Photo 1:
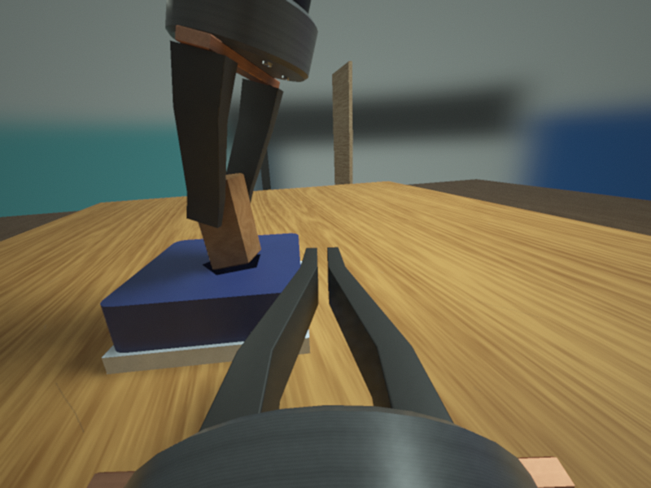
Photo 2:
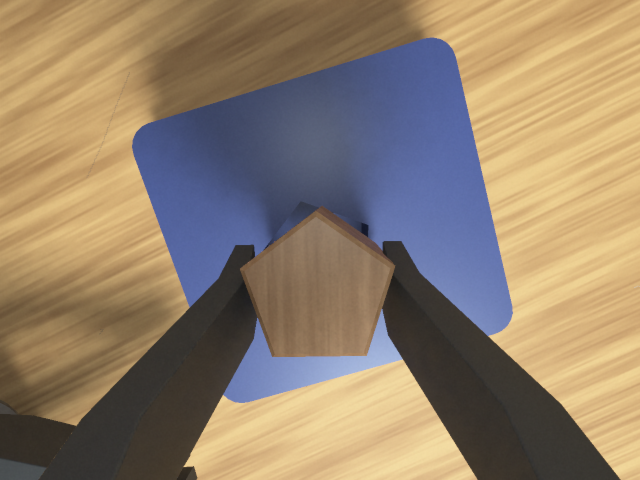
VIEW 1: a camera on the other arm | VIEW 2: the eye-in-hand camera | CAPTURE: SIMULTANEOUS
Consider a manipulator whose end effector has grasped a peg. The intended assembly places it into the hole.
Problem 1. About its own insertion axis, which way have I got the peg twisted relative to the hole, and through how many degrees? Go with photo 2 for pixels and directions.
Clockwise, through 15 degrees.
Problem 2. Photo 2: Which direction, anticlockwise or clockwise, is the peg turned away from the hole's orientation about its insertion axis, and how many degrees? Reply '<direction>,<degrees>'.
clockwise,15
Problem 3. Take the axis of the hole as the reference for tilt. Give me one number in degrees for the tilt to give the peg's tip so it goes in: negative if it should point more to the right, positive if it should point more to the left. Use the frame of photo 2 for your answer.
+2°
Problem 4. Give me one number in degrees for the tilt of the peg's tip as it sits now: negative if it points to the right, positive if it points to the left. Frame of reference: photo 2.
-2°
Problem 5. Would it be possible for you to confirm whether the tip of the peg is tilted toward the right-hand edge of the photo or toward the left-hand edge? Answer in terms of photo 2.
It is tilted toward the right-hand edge.
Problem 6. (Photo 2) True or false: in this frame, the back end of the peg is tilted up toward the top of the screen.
True
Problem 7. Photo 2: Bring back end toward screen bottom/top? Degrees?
Toward screen bottom, 6°
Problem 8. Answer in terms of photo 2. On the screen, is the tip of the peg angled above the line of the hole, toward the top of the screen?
No
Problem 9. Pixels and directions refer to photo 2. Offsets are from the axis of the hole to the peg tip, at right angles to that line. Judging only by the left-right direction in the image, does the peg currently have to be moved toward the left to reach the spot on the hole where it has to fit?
Yes
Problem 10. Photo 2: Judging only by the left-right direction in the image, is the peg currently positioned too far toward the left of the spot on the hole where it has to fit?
No
